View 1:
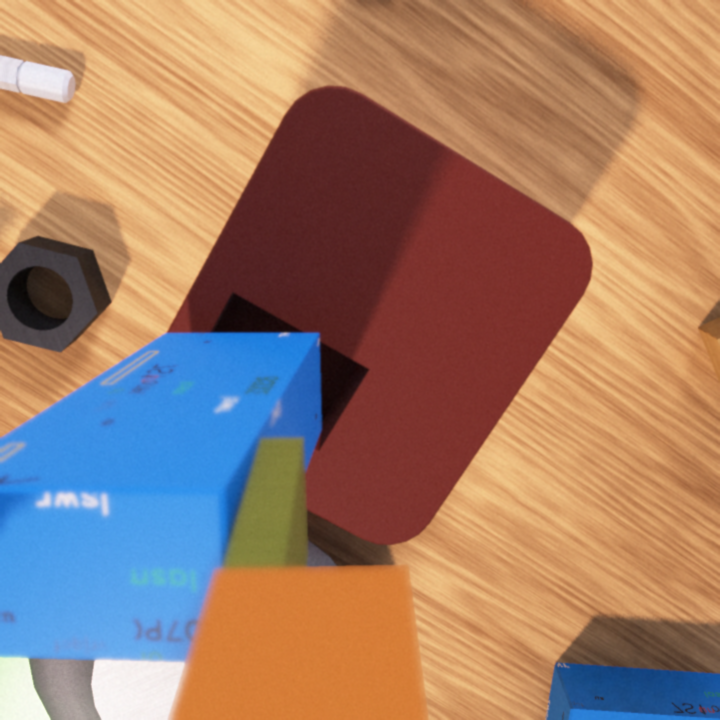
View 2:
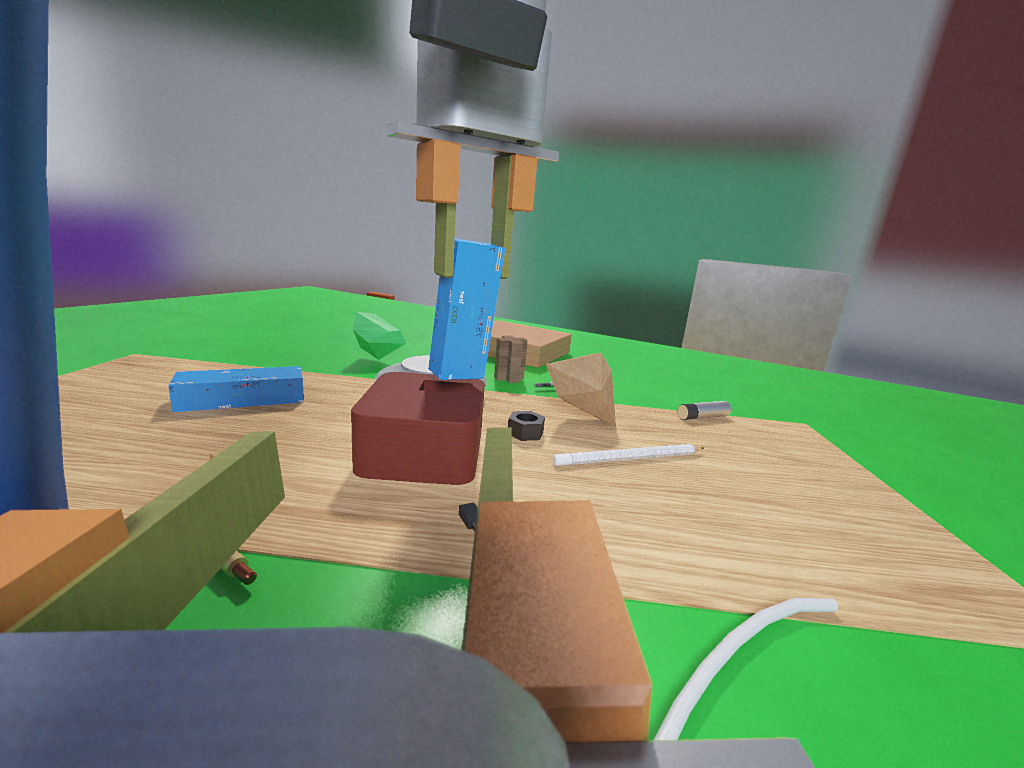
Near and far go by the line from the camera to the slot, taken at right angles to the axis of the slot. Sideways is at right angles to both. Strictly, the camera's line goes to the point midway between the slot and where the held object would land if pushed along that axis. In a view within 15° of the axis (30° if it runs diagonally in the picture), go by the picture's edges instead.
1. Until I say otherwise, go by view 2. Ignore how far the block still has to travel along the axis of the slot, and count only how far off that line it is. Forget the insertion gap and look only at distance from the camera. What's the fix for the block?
Move it toward the camera.
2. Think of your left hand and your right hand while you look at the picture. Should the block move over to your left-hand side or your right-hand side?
It should move over to the left-hand side.
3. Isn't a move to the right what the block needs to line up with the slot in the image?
No
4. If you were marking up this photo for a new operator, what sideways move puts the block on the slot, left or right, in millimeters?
Left, 6.1 mm
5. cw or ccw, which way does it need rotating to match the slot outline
cw
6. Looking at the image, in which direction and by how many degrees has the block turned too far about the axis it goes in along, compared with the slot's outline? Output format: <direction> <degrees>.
counterclockwise 31
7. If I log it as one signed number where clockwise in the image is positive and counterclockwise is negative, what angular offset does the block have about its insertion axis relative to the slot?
-31°
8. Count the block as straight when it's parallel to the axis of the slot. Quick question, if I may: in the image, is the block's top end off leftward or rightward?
It is off 5° rightward.
